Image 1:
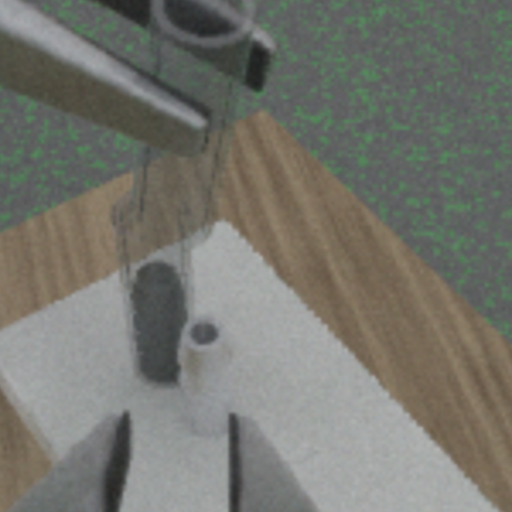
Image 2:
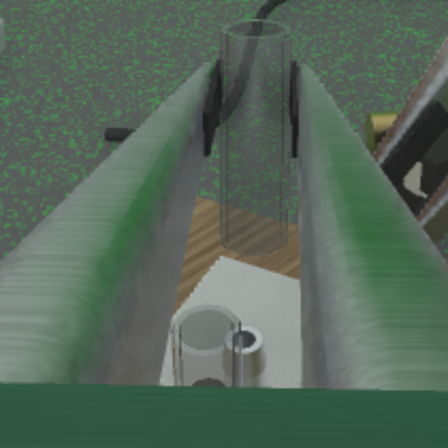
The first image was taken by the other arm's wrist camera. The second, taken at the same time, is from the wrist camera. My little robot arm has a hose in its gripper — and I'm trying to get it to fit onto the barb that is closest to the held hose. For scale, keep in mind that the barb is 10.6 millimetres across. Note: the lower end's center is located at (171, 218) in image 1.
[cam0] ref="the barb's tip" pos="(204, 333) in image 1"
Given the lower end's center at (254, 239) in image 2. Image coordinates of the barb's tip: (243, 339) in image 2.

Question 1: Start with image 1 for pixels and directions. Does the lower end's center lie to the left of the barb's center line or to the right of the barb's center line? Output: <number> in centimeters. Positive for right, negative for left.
-0.42

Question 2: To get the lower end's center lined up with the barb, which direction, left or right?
right

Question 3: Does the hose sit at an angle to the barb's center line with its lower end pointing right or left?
left

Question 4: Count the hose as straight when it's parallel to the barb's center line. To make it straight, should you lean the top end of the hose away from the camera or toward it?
away

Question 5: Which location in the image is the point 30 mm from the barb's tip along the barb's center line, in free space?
(197, 219)

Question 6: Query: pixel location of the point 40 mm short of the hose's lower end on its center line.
(200, 34)

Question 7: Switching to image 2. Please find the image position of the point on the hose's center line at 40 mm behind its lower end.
(255, 52)

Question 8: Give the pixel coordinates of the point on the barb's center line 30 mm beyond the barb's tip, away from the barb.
(243, 230)

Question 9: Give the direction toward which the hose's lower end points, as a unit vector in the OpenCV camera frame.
[-0.01, 0.97, 0.25]

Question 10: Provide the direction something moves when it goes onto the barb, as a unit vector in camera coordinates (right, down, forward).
[-0.01, 0.91, 0.42]

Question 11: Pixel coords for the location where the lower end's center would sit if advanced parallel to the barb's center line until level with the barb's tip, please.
(253, 351)

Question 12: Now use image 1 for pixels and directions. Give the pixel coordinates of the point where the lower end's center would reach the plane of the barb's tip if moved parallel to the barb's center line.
(181, 334)
